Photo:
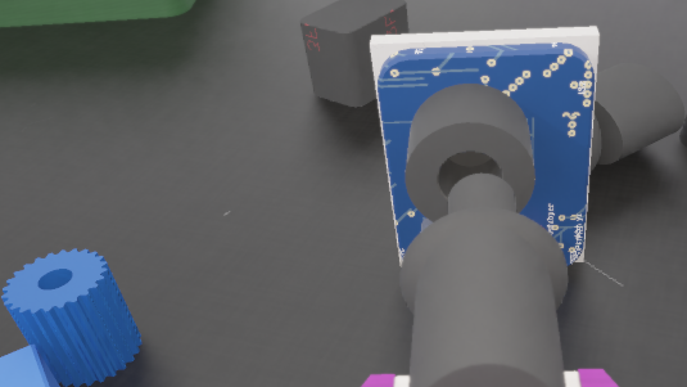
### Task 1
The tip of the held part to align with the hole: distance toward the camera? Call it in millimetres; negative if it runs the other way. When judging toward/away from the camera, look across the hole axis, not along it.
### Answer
-4.3

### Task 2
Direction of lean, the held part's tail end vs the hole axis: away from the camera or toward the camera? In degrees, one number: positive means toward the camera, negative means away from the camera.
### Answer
0

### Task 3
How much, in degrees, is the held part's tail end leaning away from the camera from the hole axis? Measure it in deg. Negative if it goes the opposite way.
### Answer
0

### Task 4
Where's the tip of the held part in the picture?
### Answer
[481, 200]

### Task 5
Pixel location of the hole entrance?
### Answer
[470, 180]

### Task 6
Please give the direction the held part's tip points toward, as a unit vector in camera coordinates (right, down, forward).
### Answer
[-0.02, -0.64, 0.77]

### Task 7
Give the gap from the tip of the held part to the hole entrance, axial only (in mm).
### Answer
13.3 mm

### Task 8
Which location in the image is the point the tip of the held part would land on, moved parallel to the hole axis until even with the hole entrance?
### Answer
[480, 161]
